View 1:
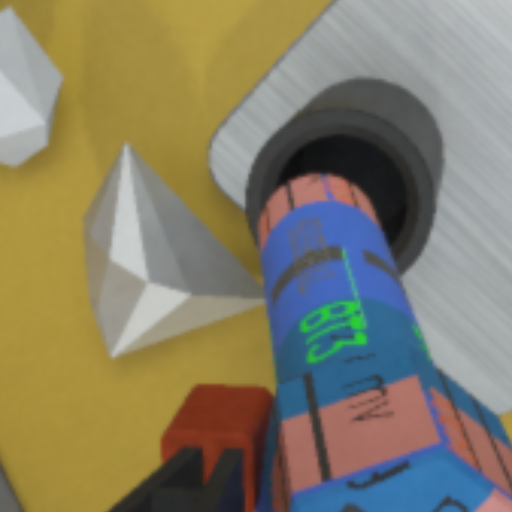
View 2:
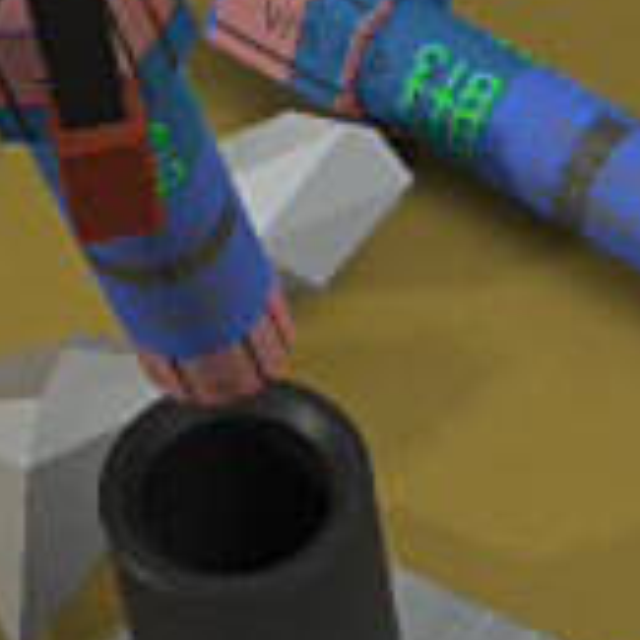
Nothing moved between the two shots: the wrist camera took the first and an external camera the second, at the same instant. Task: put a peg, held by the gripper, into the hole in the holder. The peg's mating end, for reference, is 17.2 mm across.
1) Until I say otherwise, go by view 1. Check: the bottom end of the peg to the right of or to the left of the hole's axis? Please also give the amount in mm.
0.1 mm right
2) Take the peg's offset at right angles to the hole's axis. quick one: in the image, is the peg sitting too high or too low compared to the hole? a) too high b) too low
a
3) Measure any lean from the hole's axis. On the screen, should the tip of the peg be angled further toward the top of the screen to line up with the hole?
No
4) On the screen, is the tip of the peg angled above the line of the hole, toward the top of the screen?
Yes
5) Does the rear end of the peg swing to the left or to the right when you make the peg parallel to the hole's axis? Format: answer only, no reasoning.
Left
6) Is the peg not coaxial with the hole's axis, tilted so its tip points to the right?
No
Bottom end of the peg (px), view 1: x=318, y=233
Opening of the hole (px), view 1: x=339, y=204
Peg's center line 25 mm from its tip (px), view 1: x=333, y=295
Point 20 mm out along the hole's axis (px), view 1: x=325, y=229
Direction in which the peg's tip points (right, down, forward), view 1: [-0.25, -0.29, 0.92]
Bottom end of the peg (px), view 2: x=213, y=332
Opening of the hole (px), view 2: x=234, y=483
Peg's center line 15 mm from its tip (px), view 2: x=186, y=275
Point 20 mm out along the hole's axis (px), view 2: x=212, y=381
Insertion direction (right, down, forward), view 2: [0.02, 0.58, 0.82]
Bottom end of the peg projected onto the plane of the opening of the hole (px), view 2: x=245, y=481
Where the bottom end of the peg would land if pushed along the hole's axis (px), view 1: x=339, y=196
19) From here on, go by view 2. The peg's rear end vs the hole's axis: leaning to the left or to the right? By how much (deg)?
6° left
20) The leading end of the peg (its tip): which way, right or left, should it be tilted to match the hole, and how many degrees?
Left, 6°
